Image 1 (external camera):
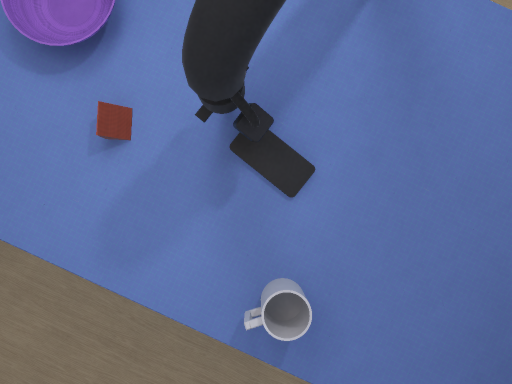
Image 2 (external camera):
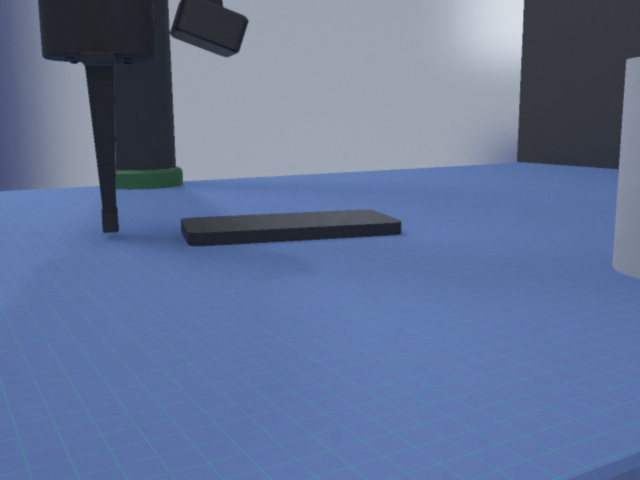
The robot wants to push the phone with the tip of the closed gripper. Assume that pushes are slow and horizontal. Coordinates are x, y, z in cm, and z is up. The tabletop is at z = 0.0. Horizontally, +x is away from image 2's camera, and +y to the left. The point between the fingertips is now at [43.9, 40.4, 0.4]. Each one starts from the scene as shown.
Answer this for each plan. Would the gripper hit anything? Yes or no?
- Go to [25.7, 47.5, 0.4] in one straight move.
Yes
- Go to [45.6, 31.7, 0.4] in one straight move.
Yes
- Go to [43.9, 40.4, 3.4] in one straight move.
No
